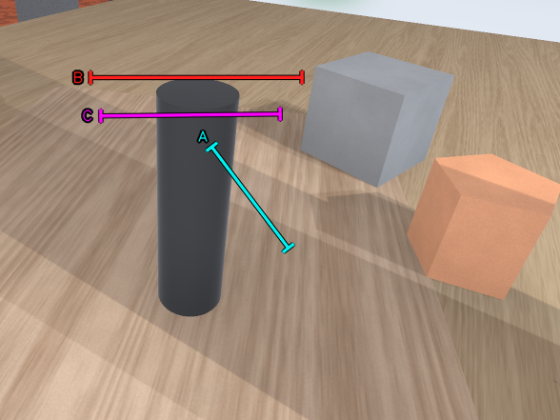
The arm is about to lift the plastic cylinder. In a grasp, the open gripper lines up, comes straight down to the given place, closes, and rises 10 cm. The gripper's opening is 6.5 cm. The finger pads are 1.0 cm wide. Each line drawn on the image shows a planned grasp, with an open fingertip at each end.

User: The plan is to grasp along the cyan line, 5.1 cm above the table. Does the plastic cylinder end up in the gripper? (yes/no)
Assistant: no
